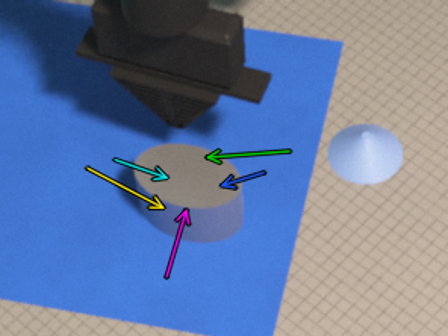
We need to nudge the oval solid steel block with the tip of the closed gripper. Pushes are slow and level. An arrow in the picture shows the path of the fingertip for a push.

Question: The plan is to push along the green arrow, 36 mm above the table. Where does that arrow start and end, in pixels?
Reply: From (289, 151) to (207, 157)

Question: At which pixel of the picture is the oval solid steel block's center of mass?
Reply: (189, 193)

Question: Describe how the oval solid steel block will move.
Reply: It slides, and turns counterclockwise by about 15° (seen from above).
